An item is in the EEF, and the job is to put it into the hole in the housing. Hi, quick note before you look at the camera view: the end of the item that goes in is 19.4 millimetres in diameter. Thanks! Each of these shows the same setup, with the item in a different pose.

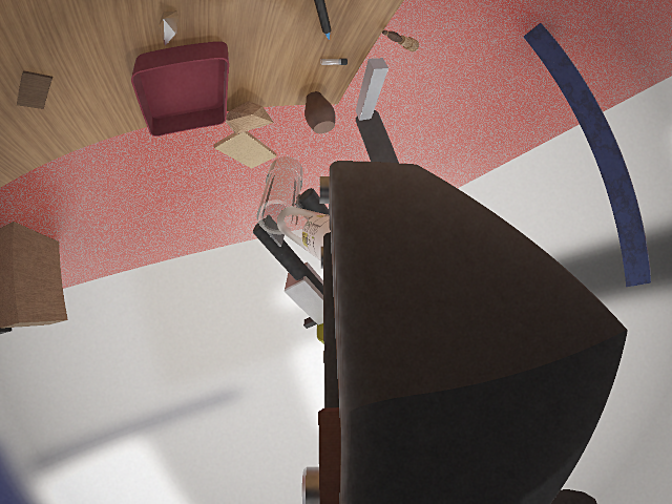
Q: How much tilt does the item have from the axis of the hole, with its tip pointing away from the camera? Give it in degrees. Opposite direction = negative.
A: 30
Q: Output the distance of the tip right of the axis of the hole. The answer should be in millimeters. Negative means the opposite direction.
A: 9.5
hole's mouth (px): (277, 218)
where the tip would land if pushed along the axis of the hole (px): (291, 216)

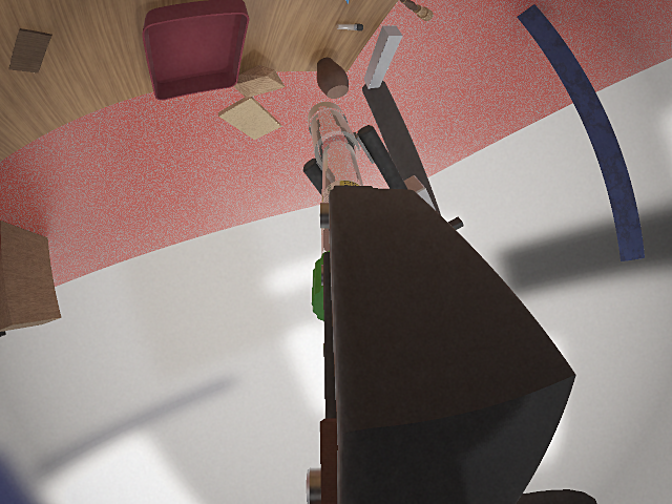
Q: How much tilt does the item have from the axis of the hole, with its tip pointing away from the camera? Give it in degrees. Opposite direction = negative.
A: 6
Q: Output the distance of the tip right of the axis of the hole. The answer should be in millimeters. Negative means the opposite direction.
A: 0.1
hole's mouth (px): (337, 151)
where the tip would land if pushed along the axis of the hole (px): (338, 154)

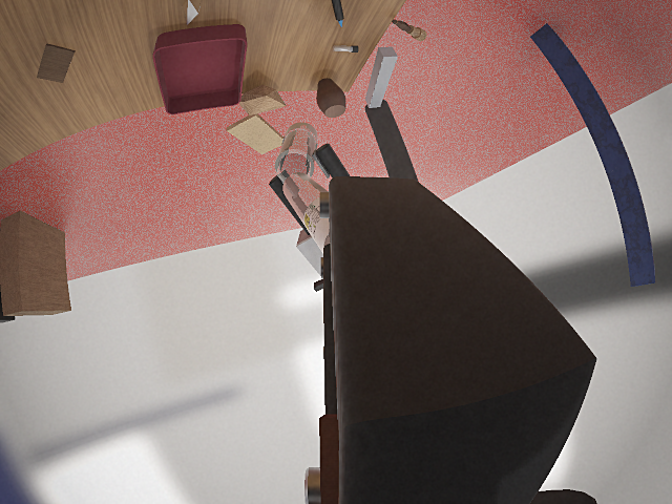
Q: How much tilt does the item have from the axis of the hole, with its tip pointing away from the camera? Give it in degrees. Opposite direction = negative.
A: 16
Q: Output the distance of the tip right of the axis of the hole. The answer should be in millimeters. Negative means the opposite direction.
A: 4.7
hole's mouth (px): (294, 167)
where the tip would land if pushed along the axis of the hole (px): (300, 171)

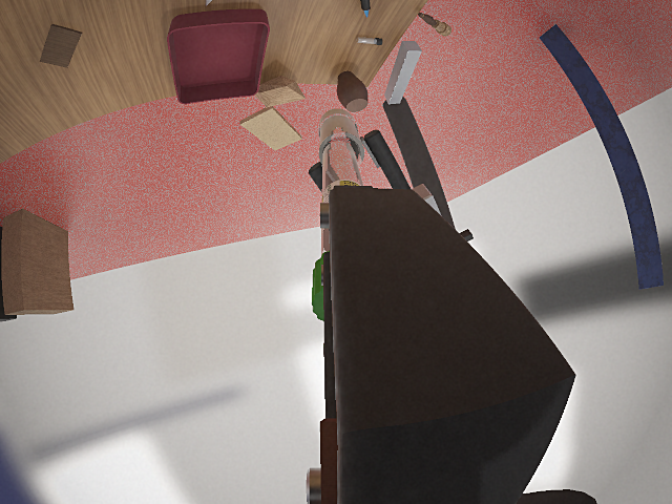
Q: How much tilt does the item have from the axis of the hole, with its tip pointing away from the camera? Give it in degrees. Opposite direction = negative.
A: 0
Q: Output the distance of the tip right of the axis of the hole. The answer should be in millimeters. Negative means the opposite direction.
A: -2.0
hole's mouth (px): (341, 153)
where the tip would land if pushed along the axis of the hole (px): (338, 154)

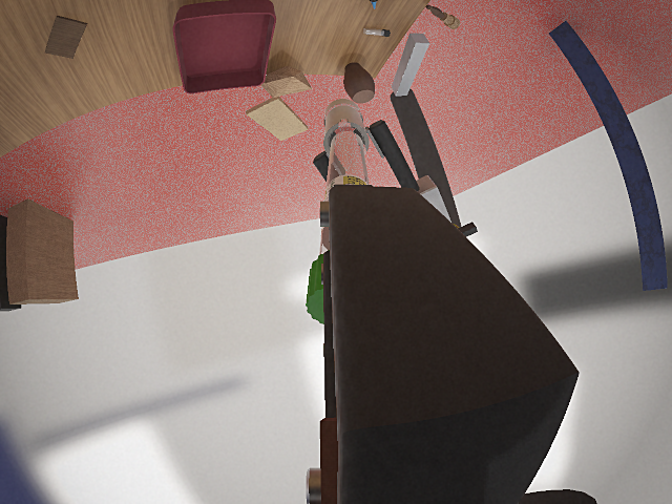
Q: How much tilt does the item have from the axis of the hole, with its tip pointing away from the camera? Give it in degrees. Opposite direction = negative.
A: -2
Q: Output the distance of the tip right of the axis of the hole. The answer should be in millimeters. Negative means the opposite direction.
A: 0.1
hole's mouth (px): (346, 143)
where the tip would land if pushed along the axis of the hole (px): (346, 143)

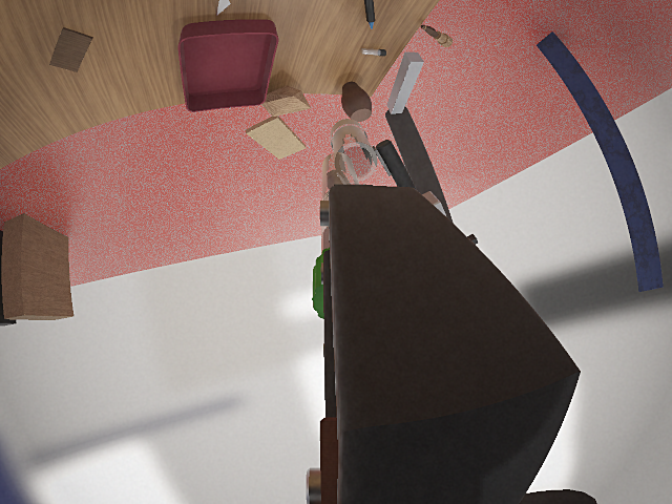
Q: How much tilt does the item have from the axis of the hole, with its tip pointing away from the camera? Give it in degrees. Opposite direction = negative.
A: 3
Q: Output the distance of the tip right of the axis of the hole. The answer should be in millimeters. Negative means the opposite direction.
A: -12.3
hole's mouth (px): (356, 162)
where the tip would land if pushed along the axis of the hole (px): (337, 163)
